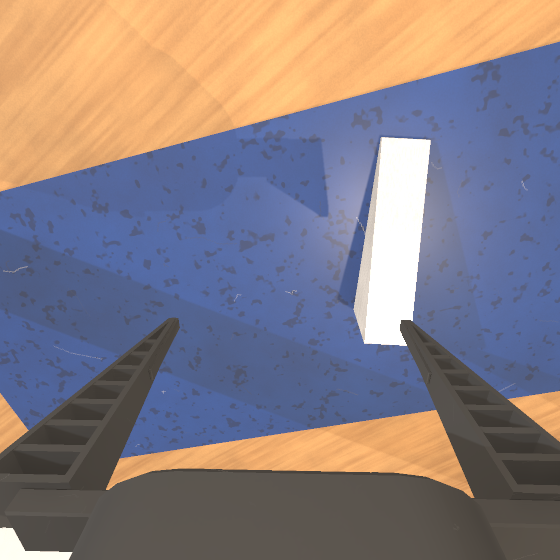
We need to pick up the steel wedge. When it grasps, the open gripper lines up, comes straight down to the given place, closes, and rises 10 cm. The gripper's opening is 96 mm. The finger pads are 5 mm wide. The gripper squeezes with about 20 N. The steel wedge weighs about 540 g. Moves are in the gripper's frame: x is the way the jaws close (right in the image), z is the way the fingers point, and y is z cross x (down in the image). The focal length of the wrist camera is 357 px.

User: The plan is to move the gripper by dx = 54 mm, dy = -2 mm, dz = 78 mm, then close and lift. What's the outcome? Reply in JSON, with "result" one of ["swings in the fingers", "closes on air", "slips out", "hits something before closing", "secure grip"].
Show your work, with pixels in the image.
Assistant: Open fingertips: (298, 252) and (452, 253)
Their height above the table: 11 mm
Way in: clear.
The fingers overlap it by 16 mm from their tips.
Width at the pads: 27 mm
Once gripped, the pads press on it head-on.
Weight: about 540 g
Center of mass: (387, 265), 7 mm horizontally from the middle of where it's gripped
The pads can hold that.
Answer: {"result": "secure grip"}
